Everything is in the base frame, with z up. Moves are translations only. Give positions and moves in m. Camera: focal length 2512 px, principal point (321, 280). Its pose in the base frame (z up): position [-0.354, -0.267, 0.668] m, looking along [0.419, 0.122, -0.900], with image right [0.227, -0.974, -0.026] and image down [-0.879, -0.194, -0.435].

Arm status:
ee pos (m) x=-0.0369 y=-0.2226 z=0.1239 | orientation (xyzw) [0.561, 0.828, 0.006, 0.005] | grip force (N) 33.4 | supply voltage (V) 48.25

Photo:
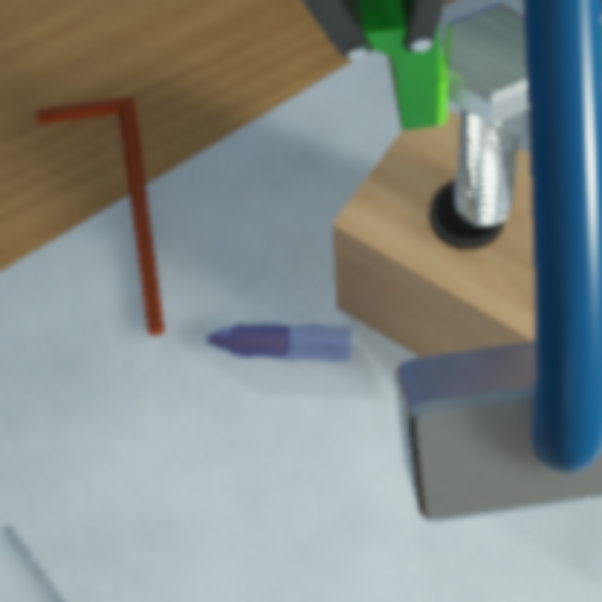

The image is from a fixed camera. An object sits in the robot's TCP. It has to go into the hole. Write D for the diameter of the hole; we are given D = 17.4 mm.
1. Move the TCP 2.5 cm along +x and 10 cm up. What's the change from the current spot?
x=0.0250 y=0.0000 z=0.1000
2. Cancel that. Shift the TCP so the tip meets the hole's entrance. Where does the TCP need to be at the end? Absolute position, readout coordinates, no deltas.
x=-0.0400 y=-0.2187 z=0.1227
